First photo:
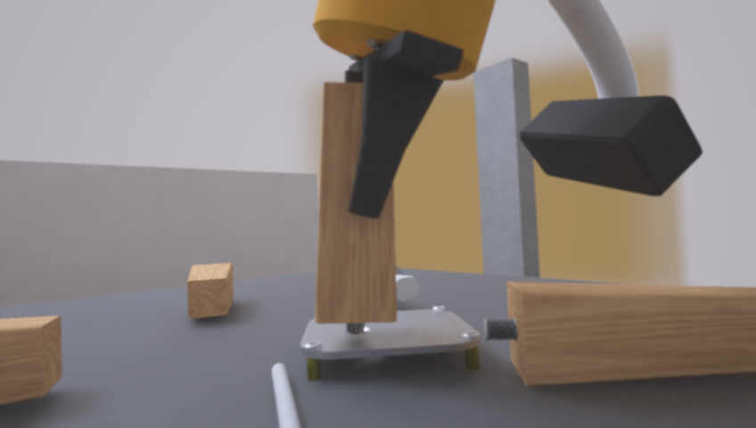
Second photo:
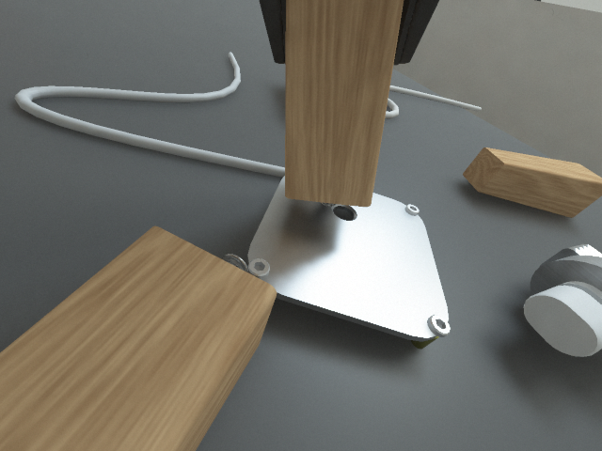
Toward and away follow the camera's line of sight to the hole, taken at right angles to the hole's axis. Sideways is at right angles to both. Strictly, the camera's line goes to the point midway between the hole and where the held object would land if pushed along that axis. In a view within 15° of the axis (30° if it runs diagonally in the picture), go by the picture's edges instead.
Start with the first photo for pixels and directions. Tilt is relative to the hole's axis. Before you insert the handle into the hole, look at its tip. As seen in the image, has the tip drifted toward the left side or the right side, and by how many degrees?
The left side, 3 degrees
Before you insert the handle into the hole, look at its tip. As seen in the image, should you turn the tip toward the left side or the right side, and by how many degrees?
The right side, 3 degrees
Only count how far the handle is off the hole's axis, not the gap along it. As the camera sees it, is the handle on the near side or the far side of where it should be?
the near side
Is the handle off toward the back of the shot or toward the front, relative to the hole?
Toward the front
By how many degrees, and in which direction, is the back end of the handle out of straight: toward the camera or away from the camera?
15°, toward the camera
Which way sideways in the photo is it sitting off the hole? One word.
left
